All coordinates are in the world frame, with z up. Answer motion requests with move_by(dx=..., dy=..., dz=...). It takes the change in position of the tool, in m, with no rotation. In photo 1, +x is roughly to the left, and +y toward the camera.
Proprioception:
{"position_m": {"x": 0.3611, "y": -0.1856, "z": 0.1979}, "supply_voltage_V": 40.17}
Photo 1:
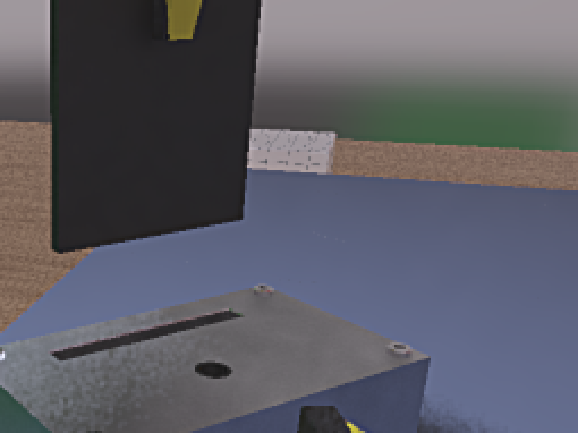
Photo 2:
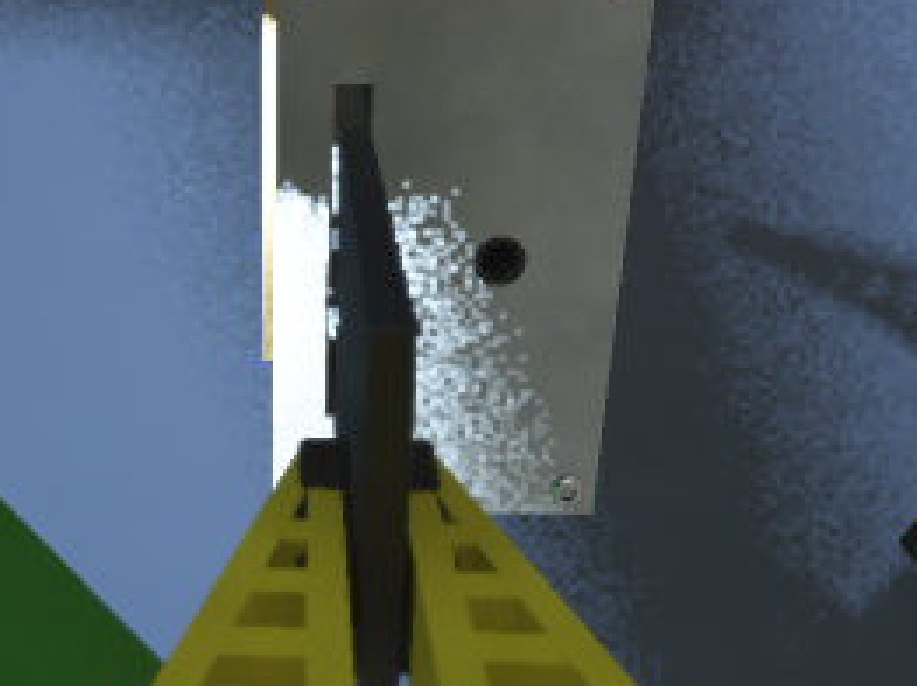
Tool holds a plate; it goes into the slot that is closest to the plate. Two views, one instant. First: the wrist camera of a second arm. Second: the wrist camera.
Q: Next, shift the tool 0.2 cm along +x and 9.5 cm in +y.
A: move_by(dx=0.0020, dy=0.0950, dz=0.0000)
